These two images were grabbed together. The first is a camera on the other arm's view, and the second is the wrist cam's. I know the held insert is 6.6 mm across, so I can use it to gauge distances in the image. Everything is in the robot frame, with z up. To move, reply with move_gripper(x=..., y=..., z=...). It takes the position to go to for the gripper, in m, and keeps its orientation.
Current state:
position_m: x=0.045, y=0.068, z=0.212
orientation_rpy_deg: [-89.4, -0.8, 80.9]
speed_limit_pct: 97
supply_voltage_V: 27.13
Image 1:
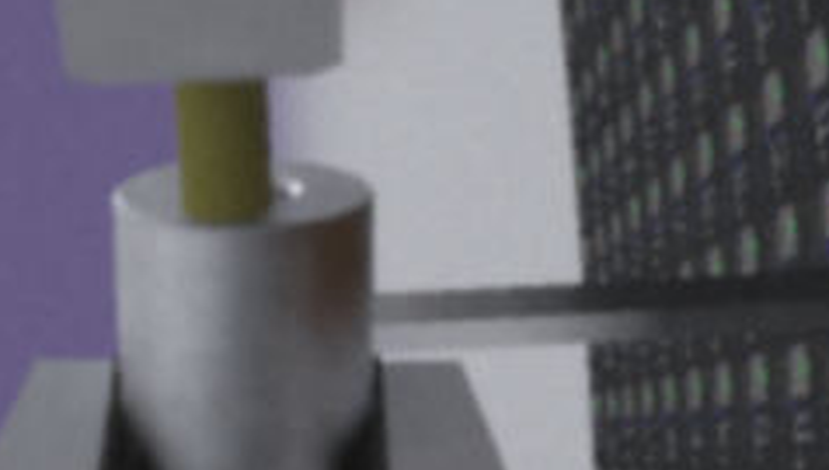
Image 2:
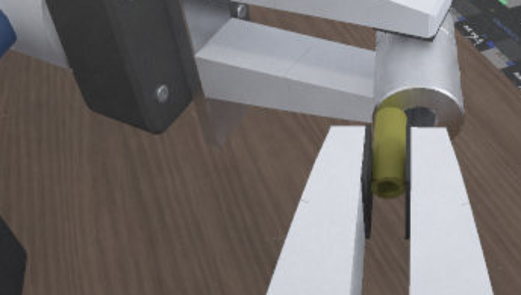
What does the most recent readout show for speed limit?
97%
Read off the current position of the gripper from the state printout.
x=0.045, y=0.068, z=0.212
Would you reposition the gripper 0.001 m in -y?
move_gripper(x=0.045, y=0.067, z=0.212)
